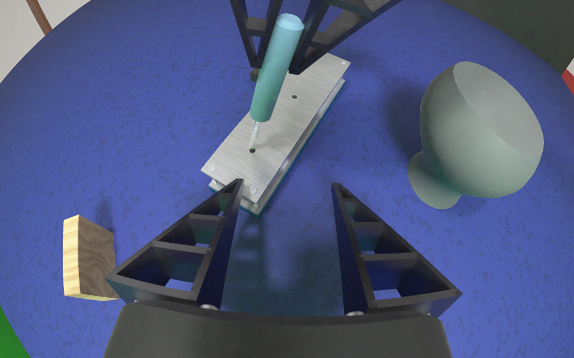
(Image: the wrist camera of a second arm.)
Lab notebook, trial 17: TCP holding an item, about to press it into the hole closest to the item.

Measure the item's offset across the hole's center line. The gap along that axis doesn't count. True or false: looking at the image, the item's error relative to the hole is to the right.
False
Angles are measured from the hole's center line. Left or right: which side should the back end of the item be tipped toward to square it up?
Left
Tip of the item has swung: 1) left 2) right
1
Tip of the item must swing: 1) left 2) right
2
